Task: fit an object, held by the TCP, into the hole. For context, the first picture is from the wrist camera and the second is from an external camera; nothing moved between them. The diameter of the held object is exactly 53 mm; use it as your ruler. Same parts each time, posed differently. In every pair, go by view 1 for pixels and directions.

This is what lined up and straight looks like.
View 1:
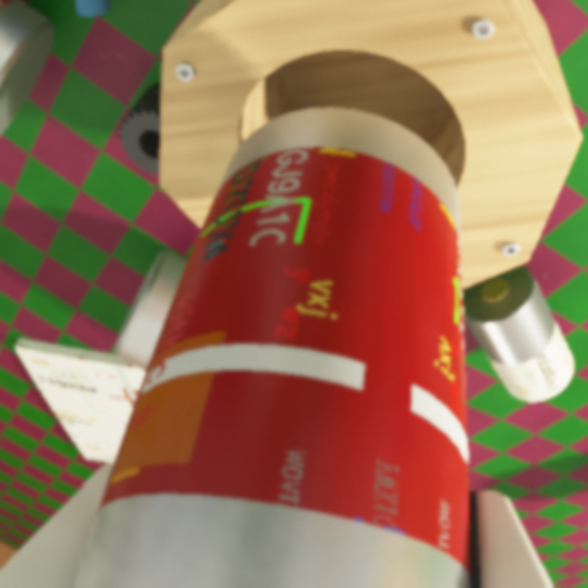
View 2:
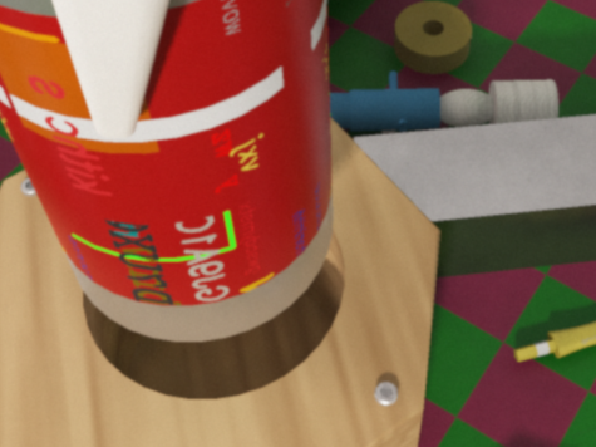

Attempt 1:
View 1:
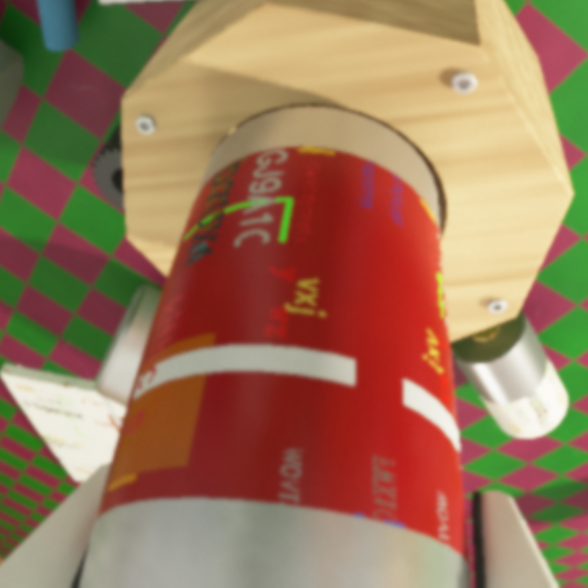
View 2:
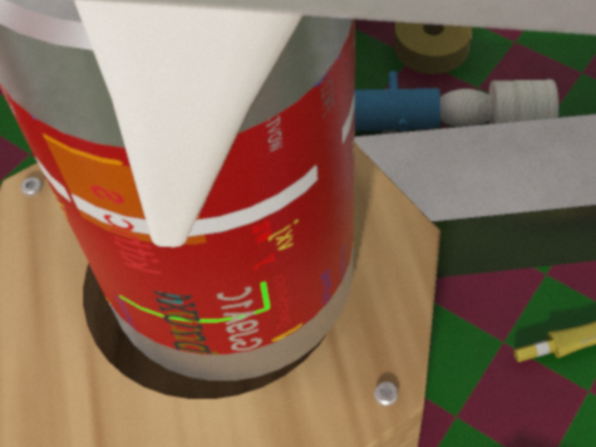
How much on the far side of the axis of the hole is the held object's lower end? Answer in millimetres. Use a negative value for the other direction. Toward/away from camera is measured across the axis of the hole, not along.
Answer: -4.0
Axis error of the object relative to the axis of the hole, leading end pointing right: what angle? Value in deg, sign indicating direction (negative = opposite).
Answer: -3
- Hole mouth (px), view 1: (323, 210)
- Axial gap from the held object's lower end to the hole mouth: 2.5 mm

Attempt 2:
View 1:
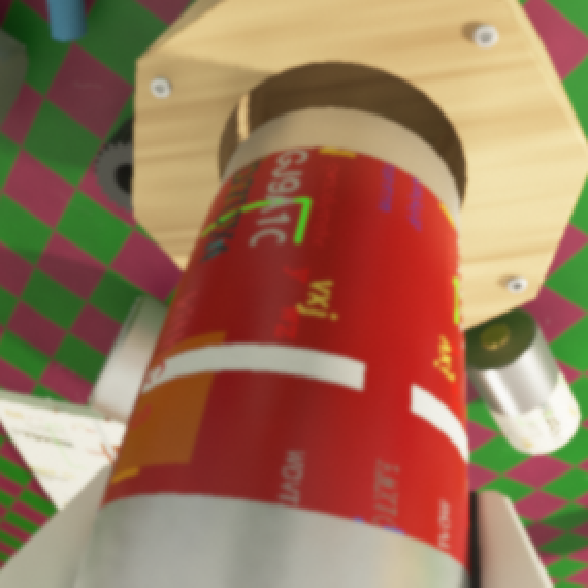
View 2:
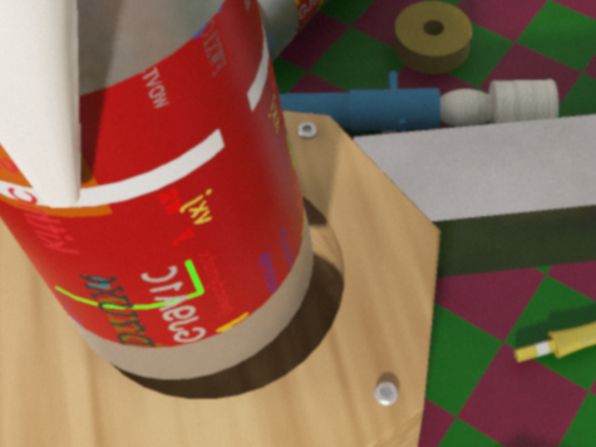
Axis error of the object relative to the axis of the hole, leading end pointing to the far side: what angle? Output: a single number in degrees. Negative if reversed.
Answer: -5
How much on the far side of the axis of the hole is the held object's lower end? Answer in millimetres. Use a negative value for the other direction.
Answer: 4.1
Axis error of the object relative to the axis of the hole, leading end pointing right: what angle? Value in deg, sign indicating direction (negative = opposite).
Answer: 0
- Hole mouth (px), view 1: (340, 178)
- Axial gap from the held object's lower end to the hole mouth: 3.9 mm

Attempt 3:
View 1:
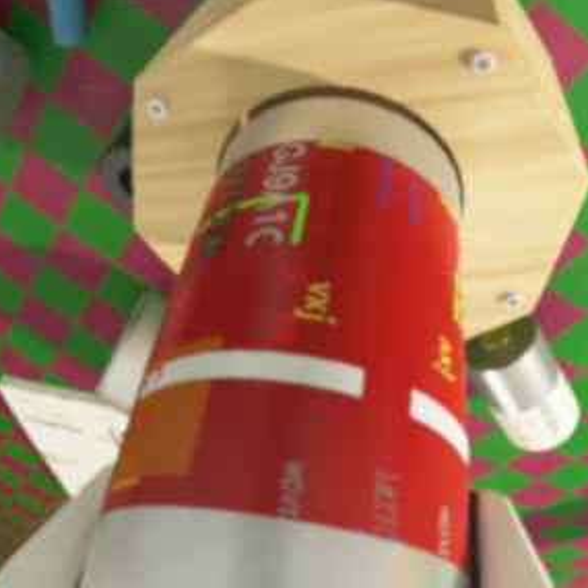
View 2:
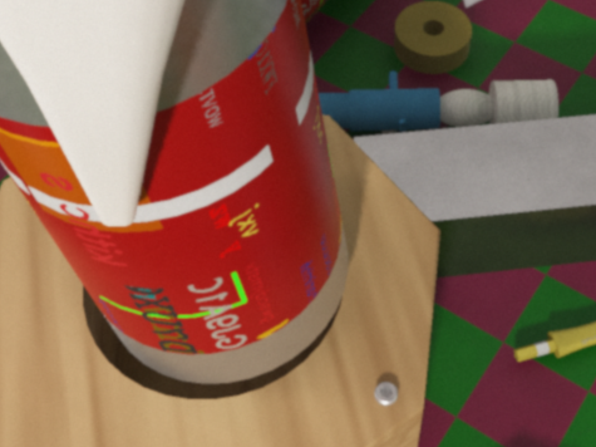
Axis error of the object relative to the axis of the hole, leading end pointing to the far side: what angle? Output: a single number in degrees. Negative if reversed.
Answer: -5
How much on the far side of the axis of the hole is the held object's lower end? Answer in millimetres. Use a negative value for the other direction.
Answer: -3.4
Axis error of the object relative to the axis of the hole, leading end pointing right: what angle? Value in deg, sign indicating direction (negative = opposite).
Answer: -1
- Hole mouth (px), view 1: (337, 198)
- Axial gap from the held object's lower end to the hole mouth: 2.4 mm
